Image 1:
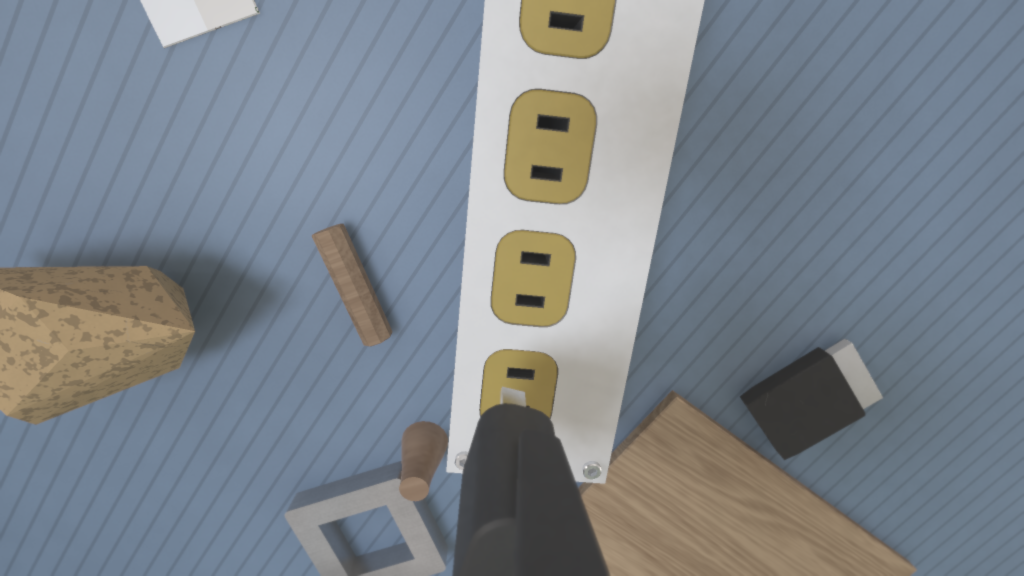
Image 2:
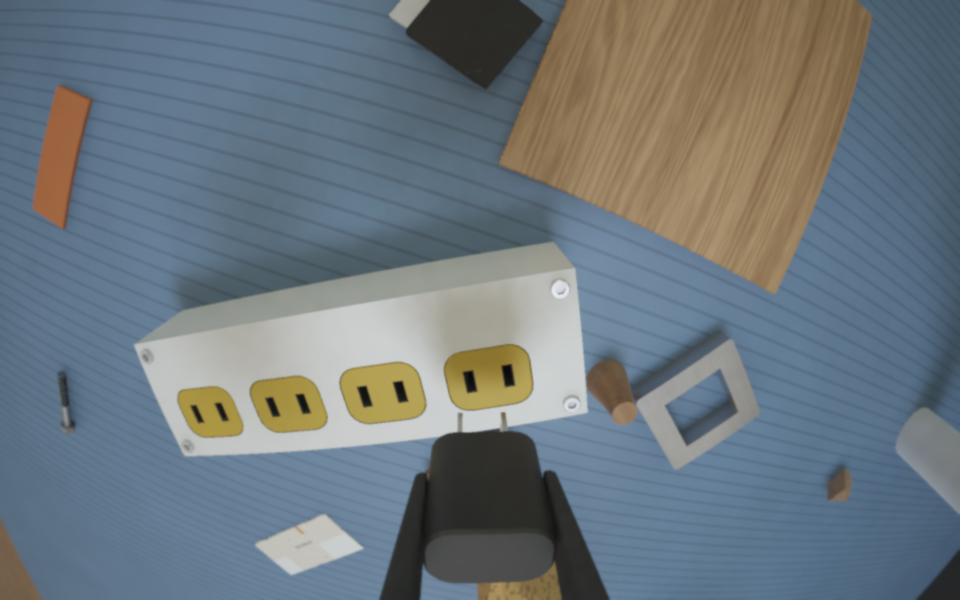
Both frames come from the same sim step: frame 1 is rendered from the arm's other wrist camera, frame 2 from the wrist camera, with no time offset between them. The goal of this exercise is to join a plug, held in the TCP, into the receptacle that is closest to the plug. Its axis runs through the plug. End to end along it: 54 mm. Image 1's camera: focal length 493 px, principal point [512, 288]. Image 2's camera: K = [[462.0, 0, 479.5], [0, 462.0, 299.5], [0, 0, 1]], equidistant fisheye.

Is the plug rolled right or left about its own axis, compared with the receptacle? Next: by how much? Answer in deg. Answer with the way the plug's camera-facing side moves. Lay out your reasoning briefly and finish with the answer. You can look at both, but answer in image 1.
Across its tip, its midline runs from [495, 408] to [517, 413]
Matched to the receptacle, that would run from [494, 409] to [517, 411]
So it's rolled about 10° right
Answer: right, 10°
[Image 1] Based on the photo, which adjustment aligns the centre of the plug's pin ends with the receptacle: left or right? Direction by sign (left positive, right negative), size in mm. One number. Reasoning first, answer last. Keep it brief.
Tip at [506, 410], receptacle at [518, 392]
Gap along the axis ≈ 16.8 mm
Pushed straight in, it lands at [505, 380]
Its miss has a component of 12.4 px left
Scale that way ≈ 3.26 px/mm
Offset = 12.4 / 3.26 = 3.8 mm
Answer: -3.8
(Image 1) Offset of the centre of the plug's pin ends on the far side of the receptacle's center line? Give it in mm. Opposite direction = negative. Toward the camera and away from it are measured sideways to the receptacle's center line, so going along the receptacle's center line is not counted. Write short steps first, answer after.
Image 1: tip at [506, 410], receptacle at [518, 392]
Image 2: tip at [481, 420], receptacle at [489, 378]
Let g be the gap along the axis, d the offset away from image 1's camera, and s the offset to the right in image 1
s ≈ -3.8 mm
In image 1 it looks 4.7 mm out along the axis: 0.51 g + 0.86 d + 0.02 s = 4.7
In image 2 it looks 12.3 mm out along the axis: 0.49 g - 0.21 d - 0.85 s = 12.3
Solving: g = 16.7 mm, d = -4.3 mm
Answer: -4.3
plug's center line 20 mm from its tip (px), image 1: [507, 458]
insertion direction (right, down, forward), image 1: [-0.03, -0.32, 0.95]
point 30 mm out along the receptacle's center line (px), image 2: [493, 431]
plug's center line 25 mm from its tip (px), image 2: [484, 473]
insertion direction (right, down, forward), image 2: [-0.02, -0.33, 0.94]
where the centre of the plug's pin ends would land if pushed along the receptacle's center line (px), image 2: [480, 392]
